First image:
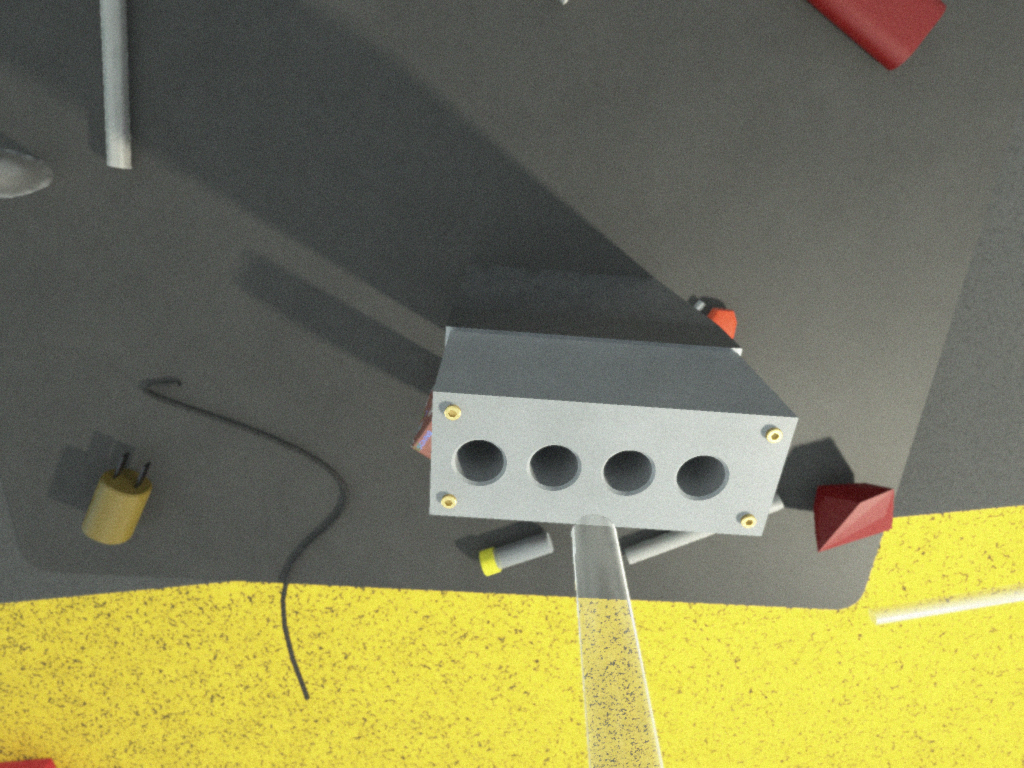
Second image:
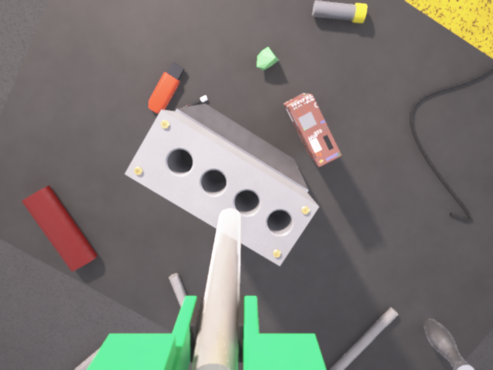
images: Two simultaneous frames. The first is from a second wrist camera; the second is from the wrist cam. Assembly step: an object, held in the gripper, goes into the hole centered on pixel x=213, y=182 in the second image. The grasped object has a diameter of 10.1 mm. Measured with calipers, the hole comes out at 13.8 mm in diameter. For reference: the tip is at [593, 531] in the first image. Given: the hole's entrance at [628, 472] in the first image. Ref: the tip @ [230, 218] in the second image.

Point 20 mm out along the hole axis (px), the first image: [642, 516]
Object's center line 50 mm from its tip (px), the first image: [619, 719]
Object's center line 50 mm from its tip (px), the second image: [224, 270]
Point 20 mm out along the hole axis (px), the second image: [210, 189]
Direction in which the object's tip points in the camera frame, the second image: [-0.01, -0.26, 0.96]
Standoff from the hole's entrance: 3.2 cm
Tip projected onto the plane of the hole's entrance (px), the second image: [232, 203]
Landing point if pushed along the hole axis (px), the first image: [578, 456]
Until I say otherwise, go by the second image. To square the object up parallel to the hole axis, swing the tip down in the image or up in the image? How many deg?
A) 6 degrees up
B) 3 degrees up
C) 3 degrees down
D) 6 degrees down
D
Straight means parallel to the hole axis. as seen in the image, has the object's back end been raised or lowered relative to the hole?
it's been lowered.
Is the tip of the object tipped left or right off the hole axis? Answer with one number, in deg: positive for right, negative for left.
0
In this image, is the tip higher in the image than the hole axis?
No
